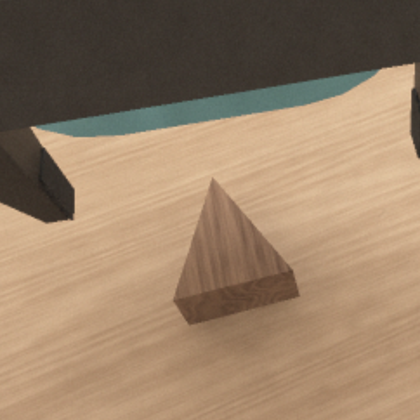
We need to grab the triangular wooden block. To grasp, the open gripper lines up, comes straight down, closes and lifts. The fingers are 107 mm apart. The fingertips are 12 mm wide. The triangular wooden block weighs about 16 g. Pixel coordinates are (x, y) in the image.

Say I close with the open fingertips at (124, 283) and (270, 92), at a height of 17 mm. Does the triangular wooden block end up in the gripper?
No.
